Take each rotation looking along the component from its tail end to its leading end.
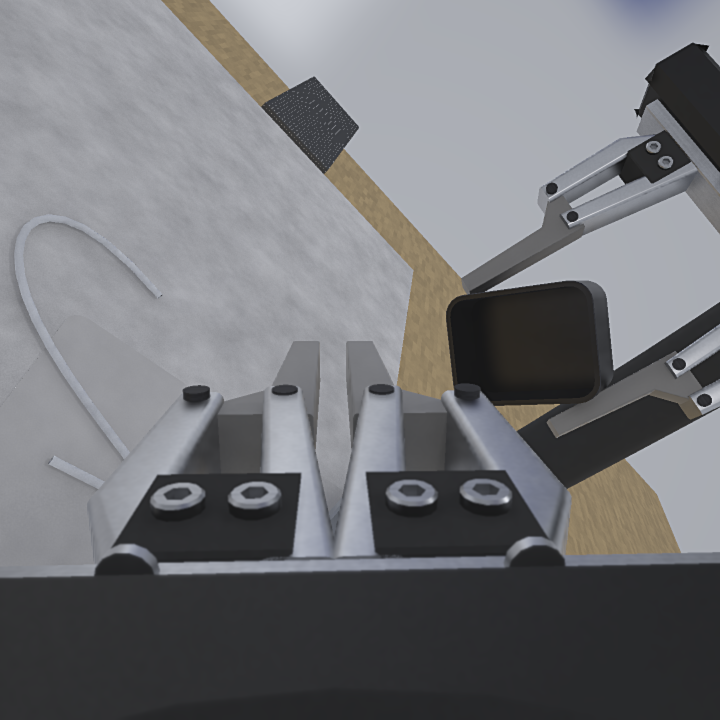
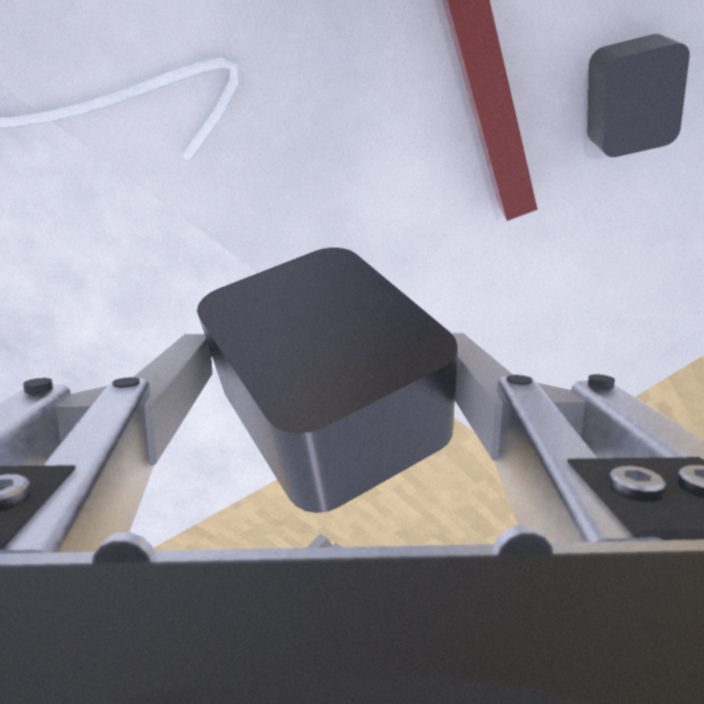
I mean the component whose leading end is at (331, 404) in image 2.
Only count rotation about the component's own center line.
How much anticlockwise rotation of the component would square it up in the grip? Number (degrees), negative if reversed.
-29
